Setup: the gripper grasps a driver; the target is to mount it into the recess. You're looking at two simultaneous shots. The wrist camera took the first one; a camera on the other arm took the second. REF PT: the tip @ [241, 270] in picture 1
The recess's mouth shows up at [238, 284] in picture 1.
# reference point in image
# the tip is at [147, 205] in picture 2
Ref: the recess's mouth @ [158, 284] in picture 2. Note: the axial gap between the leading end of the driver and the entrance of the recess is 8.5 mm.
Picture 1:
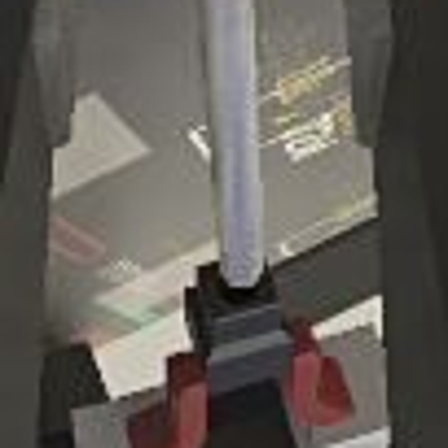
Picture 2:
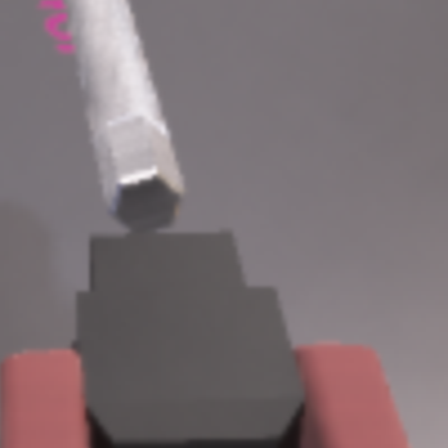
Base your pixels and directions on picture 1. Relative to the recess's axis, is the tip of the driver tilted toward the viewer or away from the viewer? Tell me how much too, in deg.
Toward, 1.3 degrees
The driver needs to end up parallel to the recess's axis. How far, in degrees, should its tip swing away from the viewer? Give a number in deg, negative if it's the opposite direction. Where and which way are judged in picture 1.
1.3
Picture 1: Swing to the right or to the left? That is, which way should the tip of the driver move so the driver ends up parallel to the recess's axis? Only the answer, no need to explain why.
Left
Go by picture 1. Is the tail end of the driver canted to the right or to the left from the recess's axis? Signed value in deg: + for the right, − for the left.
-2.6
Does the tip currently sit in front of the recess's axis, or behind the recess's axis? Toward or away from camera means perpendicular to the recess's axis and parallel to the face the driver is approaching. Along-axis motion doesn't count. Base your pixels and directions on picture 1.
In front
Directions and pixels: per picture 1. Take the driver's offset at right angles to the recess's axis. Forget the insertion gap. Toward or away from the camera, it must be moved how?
Away from the camera
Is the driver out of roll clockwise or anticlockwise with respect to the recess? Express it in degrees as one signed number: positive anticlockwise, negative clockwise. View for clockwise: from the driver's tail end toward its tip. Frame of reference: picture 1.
-16.4
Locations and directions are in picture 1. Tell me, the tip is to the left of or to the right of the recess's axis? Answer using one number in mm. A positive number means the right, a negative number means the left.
0.4
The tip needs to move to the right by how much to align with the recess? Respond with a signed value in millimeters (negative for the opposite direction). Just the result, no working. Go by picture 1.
-0.4
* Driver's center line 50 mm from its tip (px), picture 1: [228, 64]
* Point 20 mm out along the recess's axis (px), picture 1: [240, 218]
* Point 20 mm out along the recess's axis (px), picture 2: [137, 156]
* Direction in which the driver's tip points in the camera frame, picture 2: [0.08, 0.55, -0.83]
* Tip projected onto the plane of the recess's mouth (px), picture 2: [156, 263]
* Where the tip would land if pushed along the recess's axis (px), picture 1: [240, 296]
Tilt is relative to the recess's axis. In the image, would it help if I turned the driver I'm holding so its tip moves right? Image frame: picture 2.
No
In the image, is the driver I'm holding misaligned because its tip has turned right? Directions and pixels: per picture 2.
Yes
